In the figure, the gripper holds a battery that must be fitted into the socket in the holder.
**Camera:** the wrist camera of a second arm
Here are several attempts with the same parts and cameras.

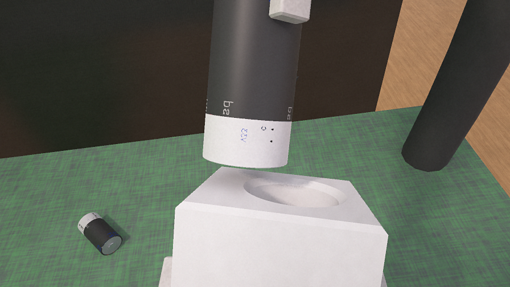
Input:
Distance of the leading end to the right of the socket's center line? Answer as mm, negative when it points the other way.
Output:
-16
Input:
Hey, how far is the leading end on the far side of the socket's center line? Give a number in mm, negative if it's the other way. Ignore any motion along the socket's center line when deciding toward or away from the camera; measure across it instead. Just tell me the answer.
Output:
4
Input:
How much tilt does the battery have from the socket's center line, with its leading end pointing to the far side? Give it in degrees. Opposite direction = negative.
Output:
-1
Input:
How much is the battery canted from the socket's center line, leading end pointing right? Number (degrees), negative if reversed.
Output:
0
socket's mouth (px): (294, 189)
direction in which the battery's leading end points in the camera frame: [-0.09, 0.99, 0.13]
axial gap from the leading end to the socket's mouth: 7 mm

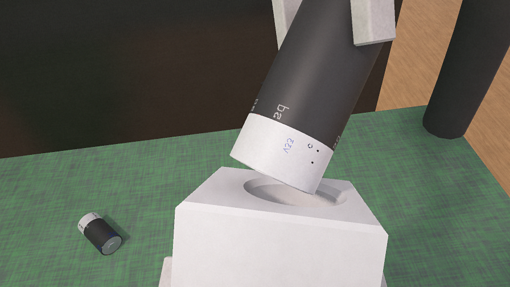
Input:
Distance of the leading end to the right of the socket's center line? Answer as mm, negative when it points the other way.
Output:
-7
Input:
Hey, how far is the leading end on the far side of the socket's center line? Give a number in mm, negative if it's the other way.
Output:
-5
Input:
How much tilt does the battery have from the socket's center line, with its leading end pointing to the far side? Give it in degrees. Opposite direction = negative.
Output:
-12
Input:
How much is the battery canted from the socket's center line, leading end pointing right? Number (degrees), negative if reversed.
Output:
-19
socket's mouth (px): (294, 189)
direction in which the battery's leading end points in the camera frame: [-0.42, 0.90, -0.03]
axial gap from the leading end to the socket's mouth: 5 mm

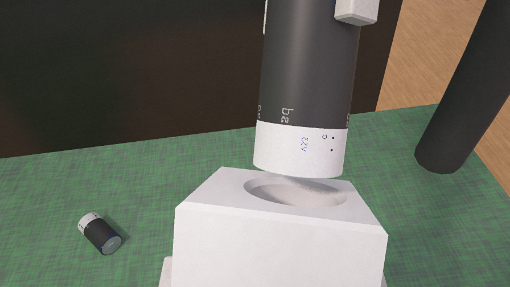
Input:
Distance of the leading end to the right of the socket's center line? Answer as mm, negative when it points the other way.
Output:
0
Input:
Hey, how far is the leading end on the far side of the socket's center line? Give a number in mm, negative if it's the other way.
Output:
0
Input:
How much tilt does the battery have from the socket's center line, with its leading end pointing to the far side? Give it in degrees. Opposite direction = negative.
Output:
0
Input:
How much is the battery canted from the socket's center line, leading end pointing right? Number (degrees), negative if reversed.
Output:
0
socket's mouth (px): (294, 189)
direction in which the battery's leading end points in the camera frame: [-0.09, 0.99, 0.14]
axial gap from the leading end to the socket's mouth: 7 mm

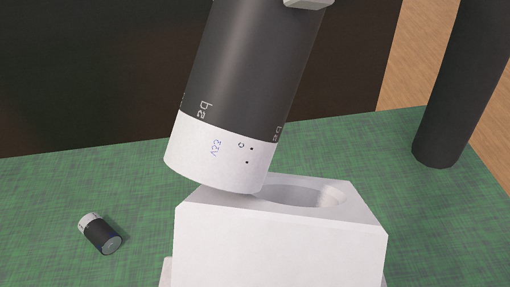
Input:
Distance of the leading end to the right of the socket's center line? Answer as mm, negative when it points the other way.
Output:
-23
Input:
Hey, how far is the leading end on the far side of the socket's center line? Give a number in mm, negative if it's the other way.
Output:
-13
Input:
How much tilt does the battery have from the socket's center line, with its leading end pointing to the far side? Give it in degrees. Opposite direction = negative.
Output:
-1
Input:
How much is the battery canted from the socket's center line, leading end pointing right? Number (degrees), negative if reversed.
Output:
-14
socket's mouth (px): (294, 189)
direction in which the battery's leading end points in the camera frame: [-0.33, 0.94, 0.12]
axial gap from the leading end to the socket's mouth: 6 mm

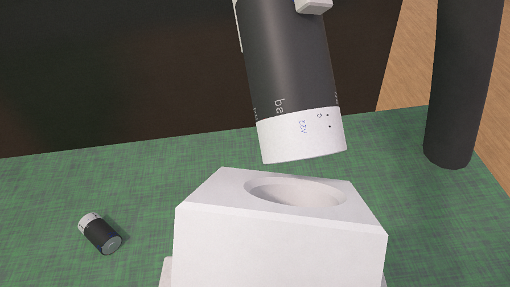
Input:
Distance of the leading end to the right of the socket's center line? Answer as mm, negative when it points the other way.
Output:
2
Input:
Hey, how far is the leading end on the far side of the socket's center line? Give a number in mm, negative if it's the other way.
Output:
6
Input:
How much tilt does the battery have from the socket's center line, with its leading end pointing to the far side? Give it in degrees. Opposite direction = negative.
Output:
-6
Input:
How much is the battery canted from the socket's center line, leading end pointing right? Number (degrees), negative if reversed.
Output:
16
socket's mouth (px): (294, 189)
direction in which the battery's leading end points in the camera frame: [0.18, 0.98, -0.02]
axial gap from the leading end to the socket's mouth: 9 mm

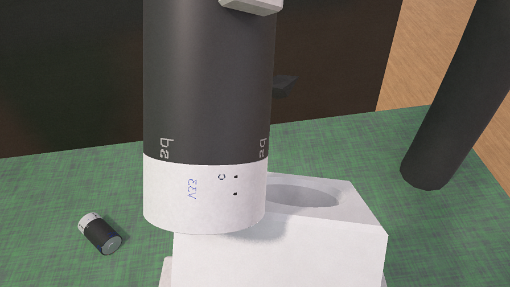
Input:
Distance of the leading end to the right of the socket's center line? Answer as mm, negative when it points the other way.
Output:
-22
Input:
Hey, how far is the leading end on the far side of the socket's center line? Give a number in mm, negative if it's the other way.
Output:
-26
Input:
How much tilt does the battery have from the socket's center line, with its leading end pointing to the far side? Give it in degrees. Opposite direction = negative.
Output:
1
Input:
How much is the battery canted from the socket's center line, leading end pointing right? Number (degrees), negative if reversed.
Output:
2
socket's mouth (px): (294, 189)
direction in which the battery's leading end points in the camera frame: [-0.05, 0.99, 0.16]
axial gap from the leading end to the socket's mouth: 1 mm

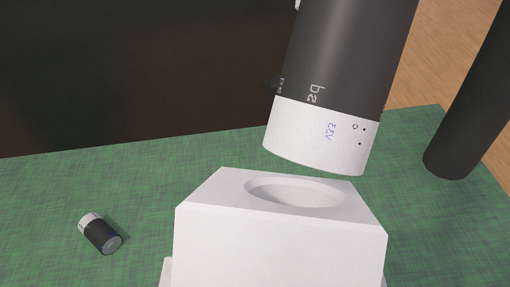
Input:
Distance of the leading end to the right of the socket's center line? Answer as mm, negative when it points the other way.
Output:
4
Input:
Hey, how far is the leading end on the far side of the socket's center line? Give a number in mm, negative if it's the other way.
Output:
-12
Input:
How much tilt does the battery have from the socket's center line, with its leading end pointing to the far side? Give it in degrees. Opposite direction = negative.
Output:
0
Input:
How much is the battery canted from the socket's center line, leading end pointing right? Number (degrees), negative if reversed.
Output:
-10
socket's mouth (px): (294, 189)
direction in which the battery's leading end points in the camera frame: [-0.25, 0.95, 0.17]
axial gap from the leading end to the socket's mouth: 12 mm
